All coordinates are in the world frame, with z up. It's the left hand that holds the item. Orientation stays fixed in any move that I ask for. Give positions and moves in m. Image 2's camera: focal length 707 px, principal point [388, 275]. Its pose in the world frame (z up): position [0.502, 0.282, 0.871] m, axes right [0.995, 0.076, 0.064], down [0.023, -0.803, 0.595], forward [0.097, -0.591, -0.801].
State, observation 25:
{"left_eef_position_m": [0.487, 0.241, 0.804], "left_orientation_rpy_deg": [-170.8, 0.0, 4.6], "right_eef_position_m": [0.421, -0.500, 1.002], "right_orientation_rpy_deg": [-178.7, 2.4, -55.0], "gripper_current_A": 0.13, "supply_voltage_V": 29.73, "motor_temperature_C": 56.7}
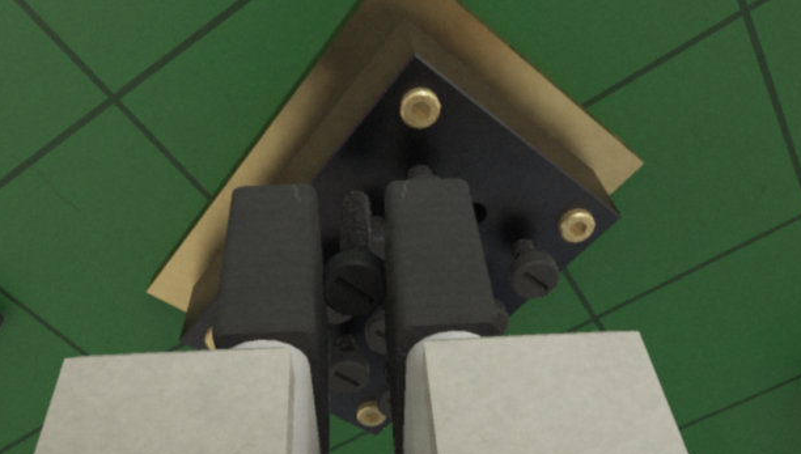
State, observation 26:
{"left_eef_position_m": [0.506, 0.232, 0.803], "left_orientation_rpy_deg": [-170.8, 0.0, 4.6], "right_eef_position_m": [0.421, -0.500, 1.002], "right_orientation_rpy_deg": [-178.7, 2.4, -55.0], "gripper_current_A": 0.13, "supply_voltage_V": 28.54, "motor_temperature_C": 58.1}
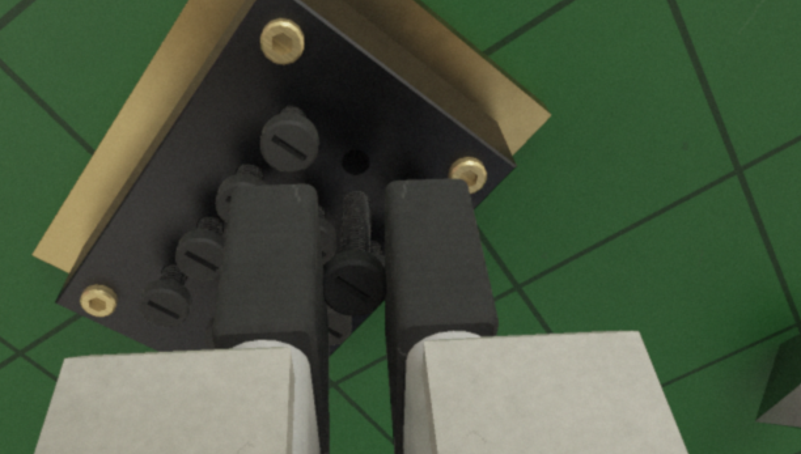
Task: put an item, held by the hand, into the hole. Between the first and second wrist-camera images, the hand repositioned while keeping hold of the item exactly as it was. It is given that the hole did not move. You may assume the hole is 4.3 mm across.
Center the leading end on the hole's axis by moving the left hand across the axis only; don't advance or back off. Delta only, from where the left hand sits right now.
[0.000, 0.003, 0.000]
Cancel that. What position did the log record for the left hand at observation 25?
[0.487, 0.241, 0.804]
